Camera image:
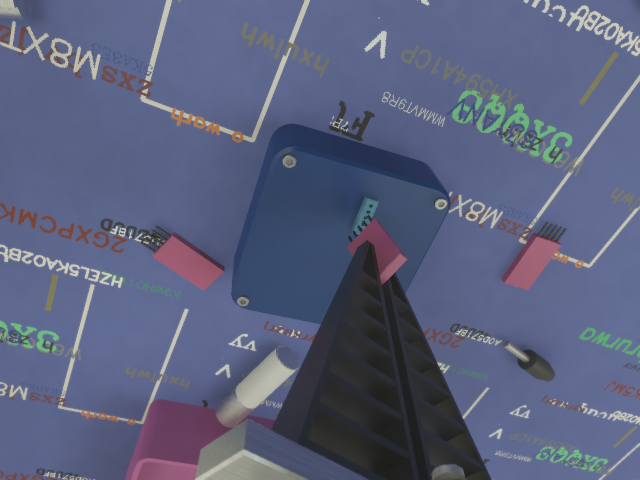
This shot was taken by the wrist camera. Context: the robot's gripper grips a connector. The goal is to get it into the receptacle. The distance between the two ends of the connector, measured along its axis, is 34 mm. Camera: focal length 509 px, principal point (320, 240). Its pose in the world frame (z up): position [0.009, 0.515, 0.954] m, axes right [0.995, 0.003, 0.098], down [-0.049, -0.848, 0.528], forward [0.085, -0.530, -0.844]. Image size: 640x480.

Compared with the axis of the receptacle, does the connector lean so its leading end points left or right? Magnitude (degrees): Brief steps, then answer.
Leading end at (358, 226)
30 mm back along its center line: (384, 266)
If it were straight, that would be at (374, 275)
The difference has a component of 12.5 px right
At about 3.26 px/mm, that's 12.5 / 3.26 = 3.8 mm
Its rear end leans asin(3.8 / 30) = 7° that way, so its leading end points left
So: 7 degrees left

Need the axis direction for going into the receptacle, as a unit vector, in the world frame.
[0.00, 0.00, -1.00]

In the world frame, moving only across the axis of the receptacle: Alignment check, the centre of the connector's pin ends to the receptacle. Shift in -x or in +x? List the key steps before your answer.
Move right ≈ 3.4 mm, along [0.95, 0.32, 0.00]
Move away from the camera ≈ -1.0 mm, along [0.32, -0.95, 0.00]
x: 3.4 × 0.95 + -1.0 × 0.32 = 2.9 mm
So: +x

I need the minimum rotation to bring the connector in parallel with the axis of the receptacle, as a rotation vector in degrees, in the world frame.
[6, -6, 0]

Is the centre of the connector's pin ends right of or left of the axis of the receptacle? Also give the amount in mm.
3.4 mm left

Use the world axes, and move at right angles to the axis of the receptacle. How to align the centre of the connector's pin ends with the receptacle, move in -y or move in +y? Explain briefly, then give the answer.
Move right ≈ 3.4 mm, along [0.95, 0.32, 0.00]
Move away from the camera ≈ -1.0 mm, along [0.32, -0.95, 0.00]
y: 3.4 × 0.32 + -1.0 × -0.95 = 2.0 mm
So: +y

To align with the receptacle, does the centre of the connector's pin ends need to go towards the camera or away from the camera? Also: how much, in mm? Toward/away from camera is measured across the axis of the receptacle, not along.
1.0 mm towards

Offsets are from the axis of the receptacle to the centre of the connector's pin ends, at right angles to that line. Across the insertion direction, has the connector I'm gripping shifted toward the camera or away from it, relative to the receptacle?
It has shifted away from the camera.

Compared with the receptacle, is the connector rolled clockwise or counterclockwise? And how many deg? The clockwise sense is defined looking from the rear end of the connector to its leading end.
24 degrees clockwise

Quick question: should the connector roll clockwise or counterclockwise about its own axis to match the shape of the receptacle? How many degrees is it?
24 degrees counterclockwise

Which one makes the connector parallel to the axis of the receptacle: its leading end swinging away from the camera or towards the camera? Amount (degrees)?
4 degrees towards

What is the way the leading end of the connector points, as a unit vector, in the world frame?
[-0.10, -0.11, -0.99]

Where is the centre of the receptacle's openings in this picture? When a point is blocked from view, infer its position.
(365, 218)

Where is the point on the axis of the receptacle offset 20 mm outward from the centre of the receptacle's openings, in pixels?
(376, 248)

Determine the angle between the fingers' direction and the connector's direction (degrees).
17

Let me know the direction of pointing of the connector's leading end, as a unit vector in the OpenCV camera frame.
[-0.20, -0.43, 0.88]

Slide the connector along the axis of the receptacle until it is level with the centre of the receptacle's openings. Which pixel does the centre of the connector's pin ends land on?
(357, 223)
